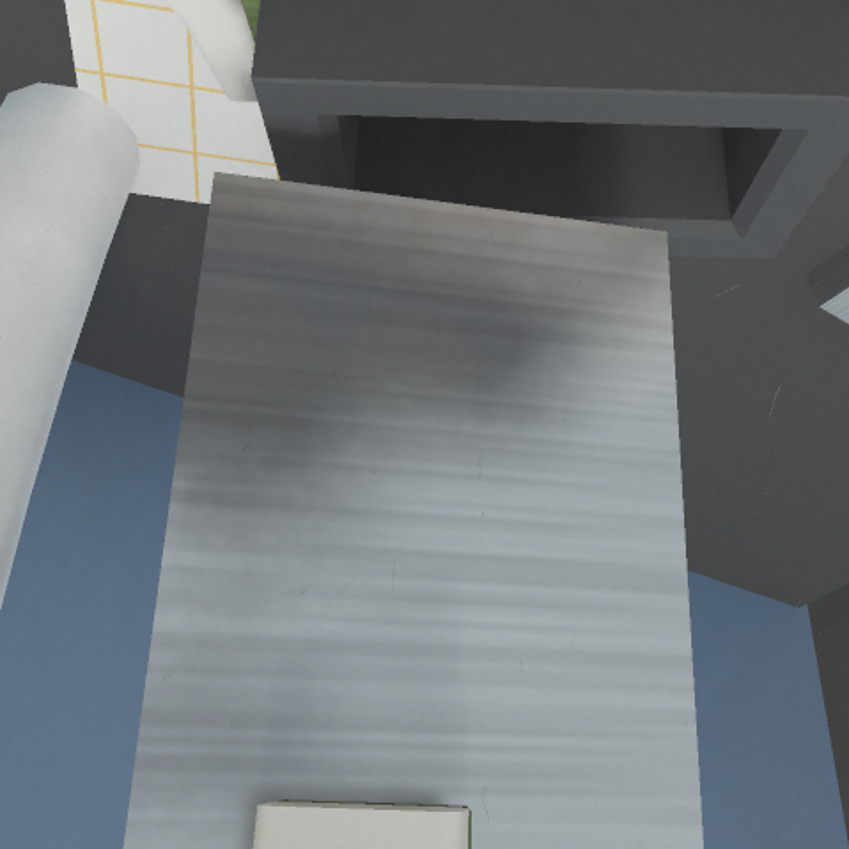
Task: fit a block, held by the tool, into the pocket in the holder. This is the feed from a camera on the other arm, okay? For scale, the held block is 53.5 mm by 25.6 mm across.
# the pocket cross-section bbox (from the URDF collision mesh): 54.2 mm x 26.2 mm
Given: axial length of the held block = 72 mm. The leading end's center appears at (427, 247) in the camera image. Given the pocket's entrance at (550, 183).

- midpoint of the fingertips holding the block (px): (400, 794)
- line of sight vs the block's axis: 65°
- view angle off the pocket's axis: 61°
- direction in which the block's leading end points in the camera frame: [0.02, -0.92, 0.40]
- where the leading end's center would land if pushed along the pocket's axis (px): (430, 176)

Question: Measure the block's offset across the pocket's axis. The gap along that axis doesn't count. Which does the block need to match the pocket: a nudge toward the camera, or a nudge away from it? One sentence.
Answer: It needs a nudge away from the camera.

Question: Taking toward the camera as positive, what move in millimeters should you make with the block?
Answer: -1.5 mm

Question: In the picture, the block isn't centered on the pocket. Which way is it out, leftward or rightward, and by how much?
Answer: Leftward, 15.7 mm

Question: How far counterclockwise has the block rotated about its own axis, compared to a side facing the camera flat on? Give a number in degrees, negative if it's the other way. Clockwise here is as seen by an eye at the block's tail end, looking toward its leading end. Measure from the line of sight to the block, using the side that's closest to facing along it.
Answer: -11

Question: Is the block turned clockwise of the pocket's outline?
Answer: Yes.

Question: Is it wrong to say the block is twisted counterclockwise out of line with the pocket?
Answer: Yes
